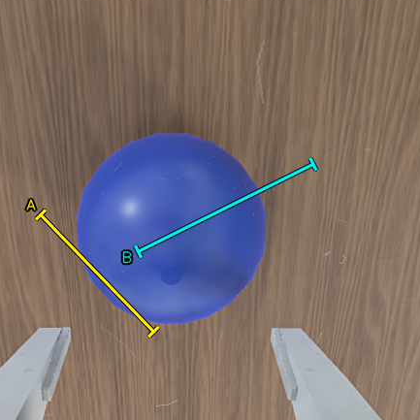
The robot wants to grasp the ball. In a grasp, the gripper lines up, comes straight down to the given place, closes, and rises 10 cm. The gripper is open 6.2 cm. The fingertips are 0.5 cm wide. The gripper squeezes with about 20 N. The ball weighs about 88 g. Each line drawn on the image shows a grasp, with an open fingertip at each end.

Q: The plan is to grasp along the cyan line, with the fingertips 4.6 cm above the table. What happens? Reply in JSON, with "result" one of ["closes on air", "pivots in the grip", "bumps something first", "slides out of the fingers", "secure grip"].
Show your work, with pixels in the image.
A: Open fingertips: [138, 251] and [313, 164]
Way in: a finger hits the ball at [135, 283].
Answer: {"result": "bumps something first"}
